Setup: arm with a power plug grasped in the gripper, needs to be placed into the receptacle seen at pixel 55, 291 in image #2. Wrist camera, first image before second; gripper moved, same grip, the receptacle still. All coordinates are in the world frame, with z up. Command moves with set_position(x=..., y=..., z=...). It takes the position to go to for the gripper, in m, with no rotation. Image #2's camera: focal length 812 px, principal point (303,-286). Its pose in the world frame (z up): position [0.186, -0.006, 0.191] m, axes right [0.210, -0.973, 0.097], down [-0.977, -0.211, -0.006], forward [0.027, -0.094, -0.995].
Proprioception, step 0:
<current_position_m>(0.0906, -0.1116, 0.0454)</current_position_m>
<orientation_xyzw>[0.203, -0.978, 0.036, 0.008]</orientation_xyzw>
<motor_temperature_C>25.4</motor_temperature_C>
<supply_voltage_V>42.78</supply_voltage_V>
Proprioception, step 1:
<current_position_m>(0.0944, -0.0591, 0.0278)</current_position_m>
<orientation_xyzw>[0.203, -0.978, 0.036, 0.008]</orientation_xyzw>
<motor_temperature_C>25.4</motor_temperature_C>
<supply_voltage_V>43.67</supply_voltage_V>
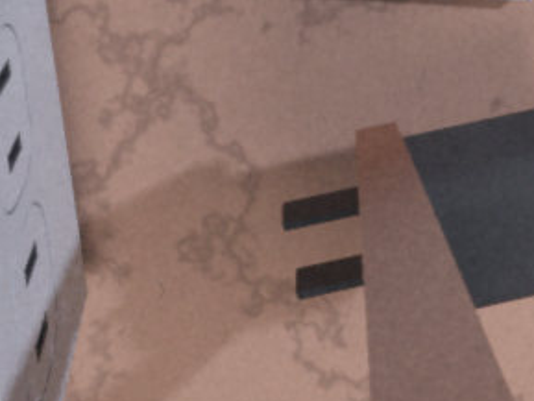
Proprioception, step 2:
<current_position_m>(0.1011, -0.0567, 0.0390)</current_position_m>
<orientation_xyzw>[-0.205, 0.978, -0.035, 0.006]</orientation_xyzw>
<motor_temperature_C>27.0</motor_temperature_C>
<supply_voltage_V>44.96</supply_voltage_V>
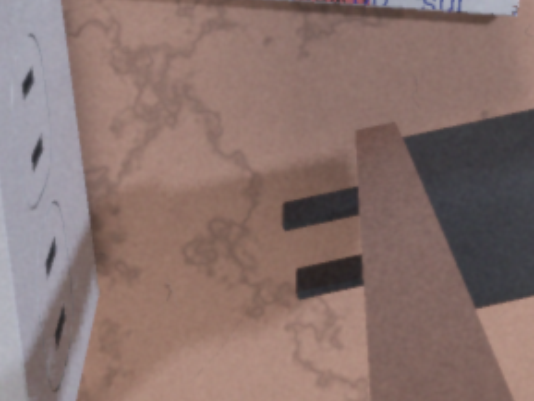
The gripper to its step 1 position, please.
set_position(x=0.0944, y=-0.0591, z=0.0278)
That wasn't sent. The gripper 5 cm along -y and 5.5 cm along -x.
set_position(x=0.0461, y=-0.1067, z=0.0390)
